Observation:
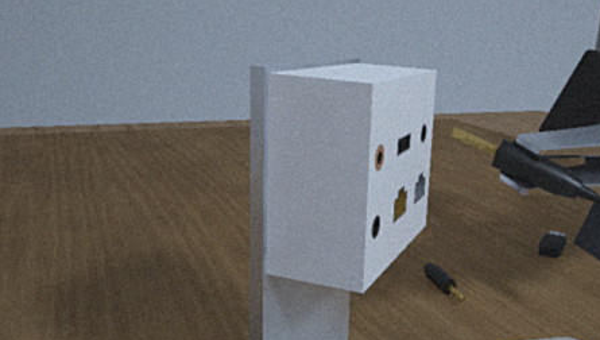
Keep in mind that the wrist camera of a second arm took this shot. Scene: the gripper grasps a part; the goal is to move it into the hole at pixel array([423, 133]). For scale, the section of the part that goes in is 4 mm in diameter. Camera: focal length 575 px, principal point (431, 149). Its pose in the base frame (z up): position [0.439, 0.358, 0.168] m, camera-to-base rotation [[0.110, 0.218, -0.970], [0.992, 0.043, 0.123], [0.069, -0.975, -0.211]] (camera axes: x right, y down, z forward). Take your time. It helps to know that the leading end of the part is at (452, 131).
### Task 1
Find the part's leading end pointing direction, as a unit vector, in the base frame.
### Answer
[-0.36, -0.88, 0.31]

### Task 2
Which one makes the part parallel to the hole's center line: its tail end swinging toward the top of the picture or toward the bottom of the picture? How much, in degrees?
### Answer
Up, 18 deg

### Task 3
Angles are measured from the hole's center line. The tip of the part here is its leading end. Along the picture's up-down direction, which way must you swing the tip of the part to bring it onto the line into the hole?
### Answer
Downward

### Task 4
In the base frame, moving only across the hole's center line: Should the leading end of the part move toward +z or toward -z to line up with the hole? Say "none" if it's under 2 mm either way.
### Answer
none

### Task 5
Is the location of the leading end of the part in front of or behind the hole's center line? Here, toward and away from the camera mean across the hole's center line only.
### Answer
Behind

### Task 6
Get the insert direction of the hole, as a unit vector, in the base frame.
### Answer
[-0.38, -0.92, 0.00]

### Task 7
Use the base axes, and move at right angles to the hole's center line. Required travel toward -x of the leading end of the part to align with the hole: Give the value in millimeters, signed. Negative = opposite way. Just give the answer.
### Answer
-9.6
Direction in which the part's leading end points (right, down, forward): [-0.89, -0.42, 0.18]
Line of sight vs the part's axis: 81 deg
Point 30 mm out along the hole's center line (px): (508, 143)
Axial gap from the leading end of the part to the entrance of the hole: 8.0 mm
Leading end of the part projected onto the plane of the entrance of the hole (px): (431, 129)
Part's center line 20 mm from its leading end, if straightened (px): (507, 138)
